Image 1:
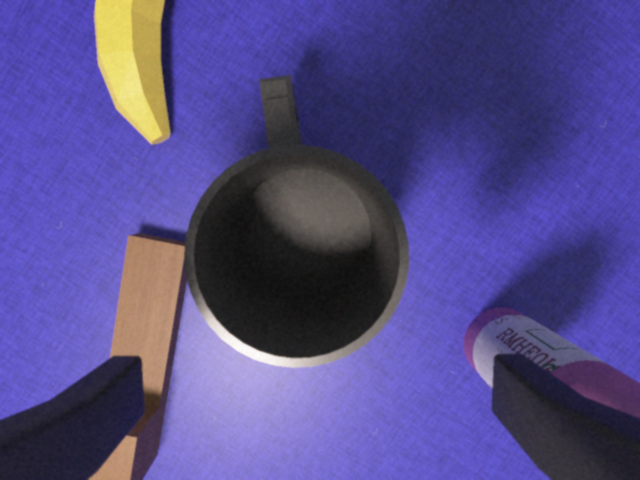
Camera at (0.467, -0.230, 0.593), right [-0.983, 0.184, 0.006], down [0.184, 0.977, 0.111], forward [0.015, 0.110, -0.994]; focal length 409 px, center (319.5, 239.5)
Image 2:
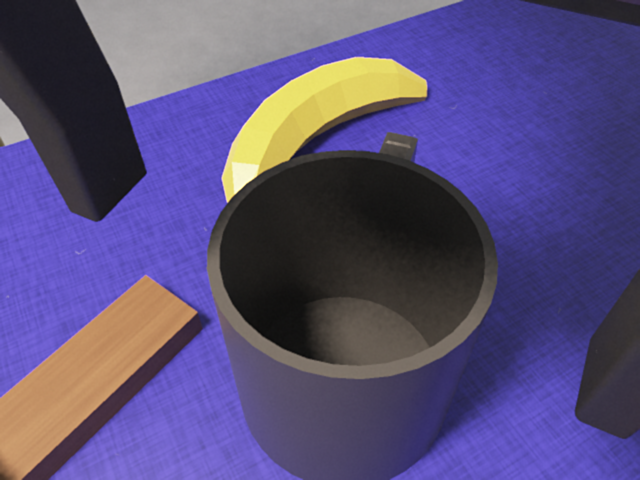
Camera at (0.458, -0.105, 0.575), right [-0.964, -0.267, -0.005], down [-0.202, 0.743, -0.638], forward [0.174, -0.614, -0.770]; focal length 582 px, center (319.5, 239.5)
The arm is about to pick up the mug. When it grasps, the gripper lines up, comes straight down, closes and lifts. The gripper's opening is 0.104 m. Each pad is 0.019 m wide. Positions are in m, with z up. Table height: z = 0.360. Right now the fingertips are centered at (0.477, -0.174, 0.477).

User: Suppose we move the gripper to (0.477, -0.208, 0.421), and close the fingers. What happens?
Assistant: It's held firmly, and lifts cleanly.

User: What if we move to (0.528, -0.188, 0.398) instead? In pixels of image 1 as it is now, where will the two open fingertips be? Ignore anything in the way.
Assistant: (102, 302) and (316, 301)

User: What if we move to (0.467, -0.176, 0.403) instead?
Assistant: (228, 307) and (445, 306)

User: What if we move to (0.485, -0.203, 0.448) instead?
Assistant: (138, 277) and (425, 276)

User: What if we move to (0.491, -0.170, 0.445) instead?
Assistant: (144, 363) and (420, 362)
